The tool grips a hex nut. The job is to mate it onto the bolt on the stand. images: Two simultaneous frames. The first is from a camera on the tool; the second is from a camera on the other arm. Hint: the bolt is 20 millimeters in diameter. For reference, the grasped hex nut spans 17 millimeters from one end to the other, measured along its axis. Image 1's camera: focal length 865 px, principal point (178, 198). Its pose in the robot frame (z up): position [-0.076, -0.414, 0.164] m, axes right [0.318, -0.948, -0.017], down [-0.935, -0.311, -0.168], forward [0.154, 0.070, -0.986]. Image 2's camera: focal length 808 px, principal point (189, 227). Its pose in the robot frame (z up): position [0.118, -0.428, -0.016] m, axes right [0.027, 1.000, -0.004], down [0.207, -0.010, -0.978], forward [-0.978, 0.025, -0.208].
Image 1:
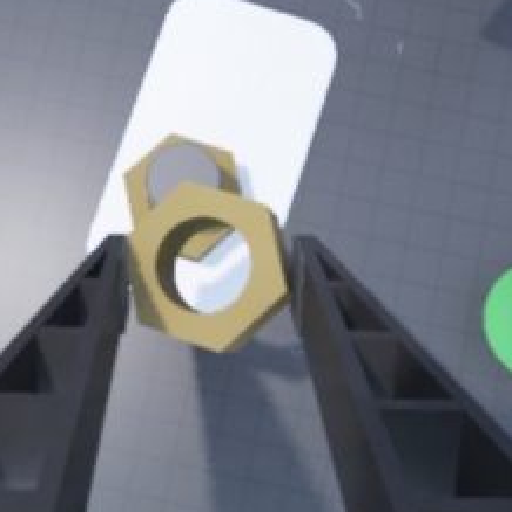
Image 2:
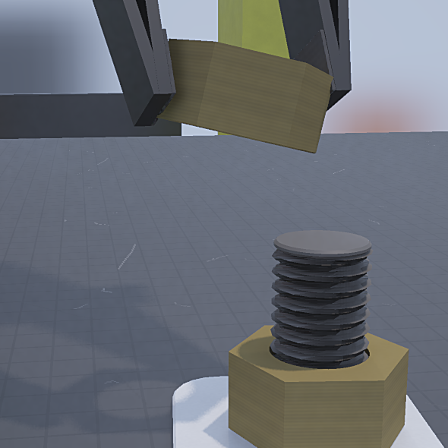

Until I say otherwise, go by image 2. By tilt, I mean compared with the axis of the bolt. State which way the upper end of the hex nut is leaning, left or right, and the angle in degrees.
Right, 13 degrees
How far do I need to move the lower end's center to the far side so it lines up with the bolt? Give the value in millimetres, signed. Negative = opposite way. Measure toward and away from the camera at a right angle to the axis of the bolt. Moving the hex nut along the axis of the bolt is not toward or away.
-19
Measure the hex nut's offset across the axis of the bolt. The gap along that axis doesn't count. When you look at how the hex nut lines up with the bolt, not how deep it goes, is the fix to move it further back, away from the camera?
No
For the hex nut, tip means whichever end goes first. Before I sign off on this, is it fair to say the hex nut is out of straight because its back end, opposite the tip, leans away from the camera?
Yes
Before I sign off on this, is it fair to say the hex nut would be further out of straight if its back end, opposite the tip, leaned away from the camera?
Yes
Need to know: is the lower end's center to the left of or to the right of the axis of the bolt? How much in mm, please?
left, 19 mm
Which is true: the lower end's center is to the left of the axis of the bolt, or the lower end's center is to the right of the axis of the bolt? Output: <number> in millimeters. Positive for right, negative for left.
-19
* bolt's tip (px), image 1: (183, 178)
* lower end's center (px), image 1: (219, 271)
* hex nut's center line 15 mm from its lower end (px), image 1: (203, 265)
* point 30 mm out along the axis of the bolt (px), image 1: (181, 152)
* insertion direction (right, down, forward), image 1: [0.02, 0.17, 0.99]
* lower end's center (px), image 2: (234, 135)
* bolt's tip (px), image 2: (322, 239)
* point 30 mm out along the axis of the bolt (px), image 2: (327, 86)
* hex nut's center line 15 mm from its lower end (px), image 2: (250, 67)
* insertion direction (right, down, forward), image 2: [0.00, 0.98, 0.21]
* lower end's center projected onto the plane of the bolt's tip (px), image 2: (233, 219)
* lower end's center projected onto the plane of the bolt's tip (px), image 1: (216, 277)
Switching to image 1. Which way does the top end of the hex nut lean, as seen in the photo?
Left
